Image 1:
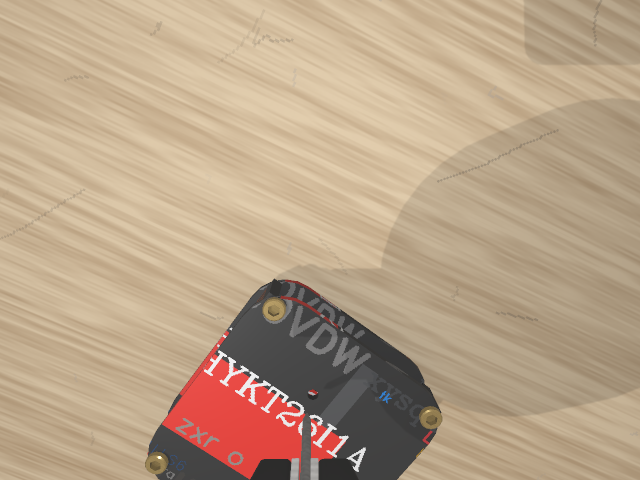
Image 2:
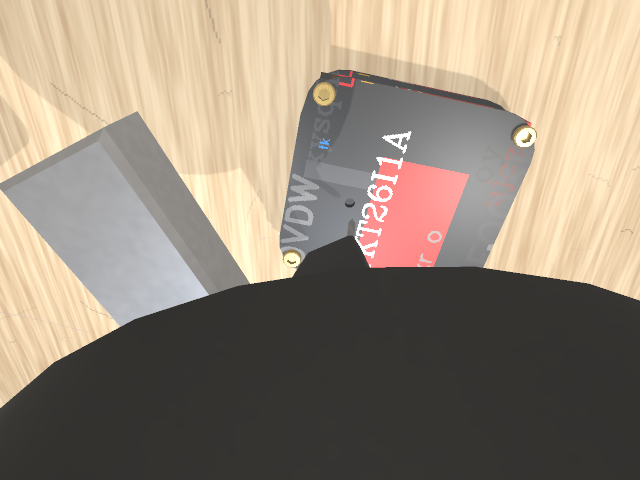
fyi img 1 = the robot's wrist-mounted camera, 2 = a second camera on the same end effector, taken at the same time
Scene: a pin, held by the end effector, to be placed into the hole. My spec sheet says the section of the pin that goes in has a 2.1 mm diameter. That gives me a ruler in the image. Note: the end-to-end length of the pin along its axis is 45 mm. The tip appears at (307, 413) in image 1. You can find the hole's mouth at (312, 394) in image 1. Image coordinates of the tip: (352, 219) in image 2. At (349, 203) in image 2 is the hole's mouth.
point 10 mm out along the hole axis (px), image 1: (312, 416)
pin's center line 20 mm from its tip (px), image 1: (305, 463)
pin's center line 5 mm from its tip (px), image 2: (351, 227)
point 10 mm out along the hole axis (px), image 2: (350, 216)
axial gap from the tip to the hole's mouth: 9 mm
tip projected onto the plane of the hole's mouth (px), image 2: (351, 206)
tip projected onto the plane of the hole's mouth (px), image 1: (307, 394)
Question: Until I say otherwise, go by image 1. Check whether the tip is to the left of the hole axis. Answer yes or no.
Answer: yes
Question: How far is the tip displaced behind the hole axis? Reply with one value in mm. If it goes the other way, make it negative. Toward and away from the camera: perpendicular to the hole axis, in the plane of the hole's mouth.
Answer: 0
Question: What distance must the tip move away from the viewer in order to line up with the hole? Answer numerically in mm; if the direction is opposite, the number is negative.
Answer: 0
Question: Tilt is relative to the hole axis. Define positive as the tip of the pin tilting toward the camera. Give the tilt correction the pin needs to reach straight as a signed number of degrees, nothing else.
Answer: 4.8
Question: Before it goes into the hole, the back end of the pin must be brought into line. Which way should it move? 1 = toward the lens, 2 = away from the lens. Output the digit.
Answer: 2
